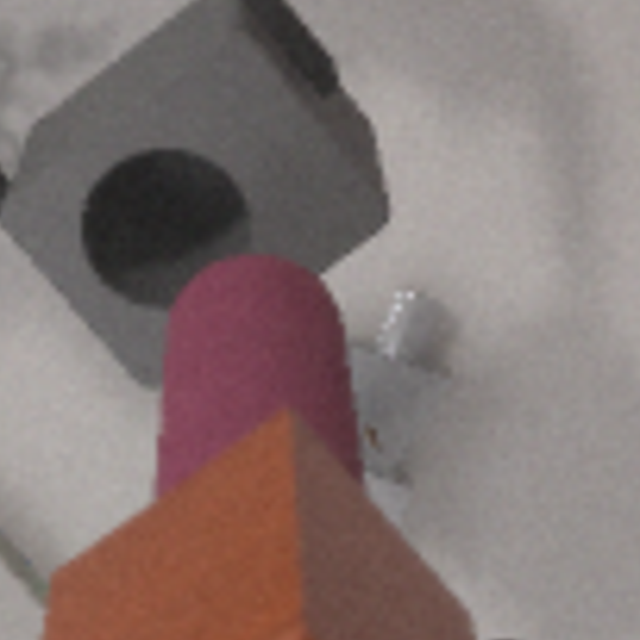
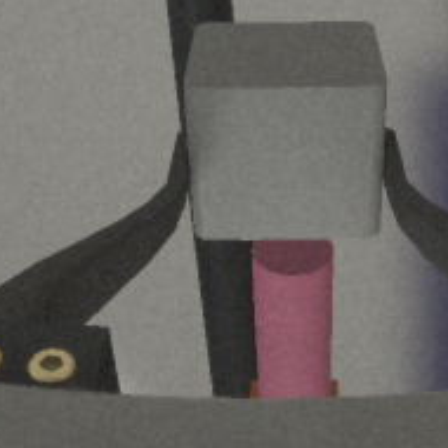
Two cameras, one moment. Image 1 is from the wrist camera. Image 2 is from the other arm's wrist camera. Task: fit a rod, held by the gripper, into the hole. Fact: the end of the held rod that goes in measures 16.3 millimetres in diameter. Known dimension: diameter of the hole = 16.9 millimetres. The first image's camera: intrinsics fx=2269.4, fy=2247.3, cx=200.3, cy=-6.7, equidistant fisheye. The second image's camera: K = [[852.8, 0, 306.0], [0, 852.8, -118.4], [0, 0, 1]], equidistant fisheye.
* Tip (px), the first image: (255, 337)
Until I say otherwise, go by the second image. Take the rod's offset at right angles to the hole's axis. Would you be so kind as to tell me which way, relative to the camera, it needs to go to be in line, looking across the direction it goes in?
Toward the camera
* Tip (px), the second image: (292, 249)
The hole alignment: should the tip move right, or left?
Left
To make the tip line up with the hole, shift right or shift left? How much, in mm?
Left, 4.1 mm
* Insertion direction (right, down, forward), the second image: [0.00, -0.97, -0.24]
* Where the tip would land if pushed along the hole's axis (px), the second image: (291, 174)
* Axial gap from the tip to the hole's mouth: 18.6 mm
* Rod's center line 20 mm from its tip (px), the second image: (293, 319)
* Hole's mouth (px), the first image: (166, 230)
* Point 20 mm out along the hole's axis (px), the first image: (158, 297)
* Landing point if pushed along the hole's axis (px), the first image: (254, 272)
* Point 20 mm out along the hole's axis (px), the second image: (272, 283)
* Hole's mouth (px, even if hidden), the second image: (269, 201)
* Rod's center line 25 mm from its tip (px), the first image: (258, 446)
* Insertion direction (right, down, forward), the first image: [0.02, -0.21, 0.98]
